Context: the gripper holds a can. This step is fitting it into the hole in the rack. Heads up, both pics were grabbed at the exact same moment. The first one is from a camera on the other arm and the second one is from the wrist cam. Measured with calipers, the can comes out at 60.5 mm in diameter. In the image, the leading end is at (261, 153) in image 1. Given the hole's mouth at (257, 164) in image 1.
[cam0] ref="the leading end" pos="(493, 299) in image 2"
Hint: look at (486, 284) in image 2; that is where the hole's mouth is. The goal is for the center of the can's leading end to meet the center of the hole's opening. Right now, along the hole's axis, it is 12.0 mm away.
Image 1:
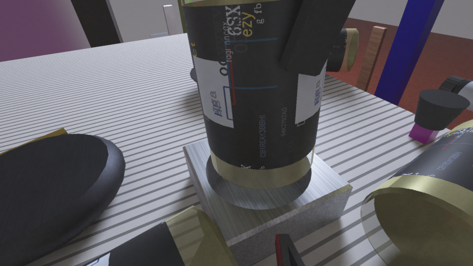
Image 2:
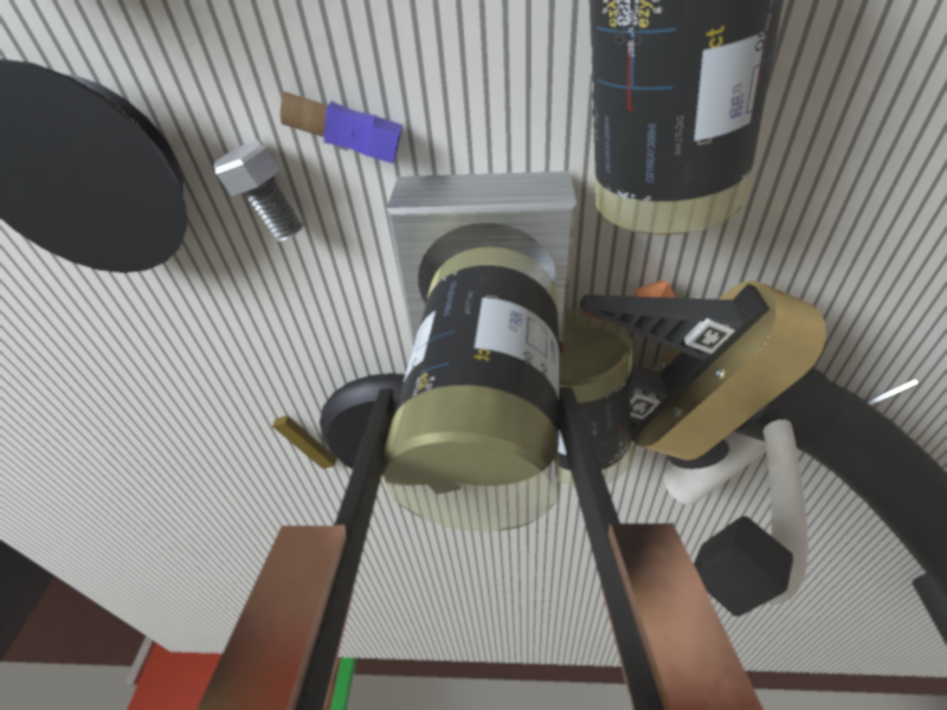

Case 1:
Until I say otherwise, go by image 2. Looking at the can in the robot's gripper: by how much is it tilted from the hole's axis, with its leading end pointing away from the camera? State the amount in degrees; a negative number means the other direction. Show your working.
If it were straight, the can would be seen about 38° from end-on
It's seen about 39° from end-on
Its rear end leans 39 - 38 = 1° away from the camera, so its leading end points towards the camera
Answer: -1

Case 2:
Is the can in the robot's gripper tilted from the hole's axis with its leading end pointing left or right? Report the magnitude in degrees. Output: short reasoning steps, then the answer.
Leading end at (493, 299)
50 mm back along its center line: (483, 376)
If it were straight, that would be at (491, 375)
The difference has a component of 7.8 px left
At about 2.46 px/mm, that's 7.8 / 2.46 = 3.2 mm
Its rear end leans asin(3.2 / 50) = 4° that way, so its leading end points right
Answer: 4° right

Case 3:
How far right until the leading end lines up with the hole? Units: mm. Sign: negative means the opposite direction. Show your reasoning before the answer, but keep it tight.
Leading end at (493, 299), hole at (486, 284)
Gap along the axis ≈ 12.0 mm
Pushed straight in, it lands at (494, 284)
Its miss has a component of 7.5 px right
Scale that way ≈ 2.03 px/mm
Offset = 7.5 / 2.03 = 3.7 mm
Answer: -3.7
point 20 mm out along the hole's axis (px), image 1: (257, 140)
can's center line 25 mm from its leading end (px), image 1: (260, 118)
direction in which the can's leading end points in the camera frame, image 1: [0.09, 0.83, 0.55]
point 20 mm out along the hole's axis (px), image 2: (485, 310)
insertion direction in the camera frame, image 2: [0.05, -0.70, 0.72]
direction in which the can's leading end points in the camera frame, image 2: [0.11, -0.70, 0.70]
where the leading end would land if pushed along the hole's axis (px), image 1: (260, 167)
